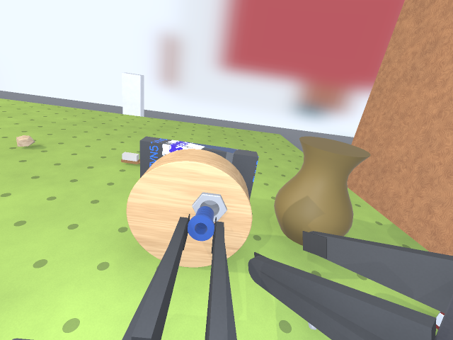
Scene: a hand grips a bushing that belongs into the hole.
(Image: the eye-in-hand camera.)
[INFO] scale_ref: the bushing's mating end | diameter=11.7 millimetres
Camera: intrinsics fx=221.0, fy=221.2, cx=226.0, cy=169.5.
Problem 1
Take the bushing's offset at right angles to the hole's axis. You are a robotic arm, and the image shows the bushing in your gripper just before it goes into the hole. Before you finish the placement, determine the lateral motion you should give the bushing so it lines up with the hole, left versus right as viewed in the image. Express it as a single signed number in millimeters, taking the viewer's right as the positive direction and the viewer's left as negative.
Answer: +2.2 mm

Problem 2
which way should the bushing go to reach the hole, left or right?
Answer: right

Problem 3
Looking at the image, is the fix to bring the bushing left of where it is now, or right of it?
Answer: The fix is to bring it right.

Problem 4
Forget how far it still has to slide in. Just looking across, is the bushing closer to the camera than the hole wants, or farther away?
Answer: farther away

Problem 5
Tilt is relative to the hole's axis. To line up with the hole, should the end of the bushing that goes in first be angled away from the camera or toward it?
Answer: toward

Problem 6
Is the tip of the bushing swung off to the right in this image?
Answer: Yes.

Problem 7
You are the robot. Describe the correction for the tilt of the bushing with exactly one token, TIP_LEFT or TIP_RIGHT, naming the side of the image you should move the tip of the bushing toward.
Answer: TIP_LEFT

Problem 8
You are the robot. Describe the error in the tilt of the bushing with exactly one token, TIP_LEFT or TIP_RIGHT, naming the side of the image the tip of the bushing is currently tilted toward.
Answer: TIP_RIGHT
